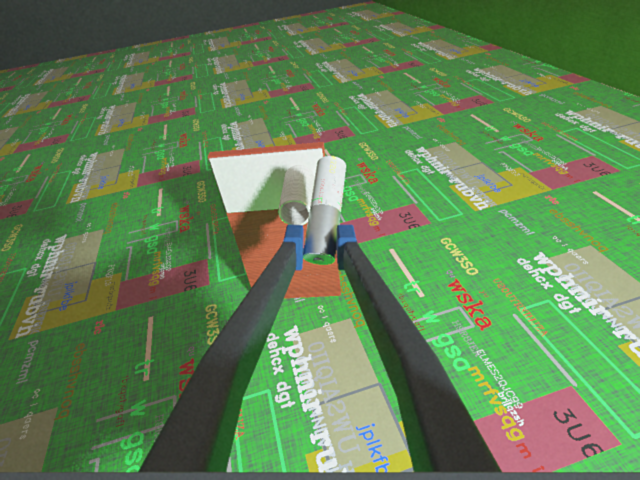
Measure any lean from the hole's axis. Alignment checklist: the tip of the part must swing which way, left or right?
left

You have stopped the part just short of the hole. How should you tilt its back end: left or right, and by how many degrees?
Right, 3°

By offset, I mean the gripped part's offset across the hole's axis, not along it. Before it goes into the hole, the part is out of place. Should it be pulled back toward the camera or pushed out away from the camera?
Pushed out

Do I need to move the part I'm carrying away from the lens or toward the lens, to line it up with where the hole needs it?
I need to move it away from the lens.

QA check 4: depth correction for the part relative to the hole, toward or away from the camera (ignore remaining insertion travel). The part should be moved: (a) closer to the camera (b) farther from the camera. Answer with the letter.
b

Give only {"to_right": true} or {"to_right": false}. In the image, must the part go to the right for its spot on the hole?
{"to_right": false}

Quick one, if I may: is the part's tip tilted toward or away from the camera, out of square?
Toward
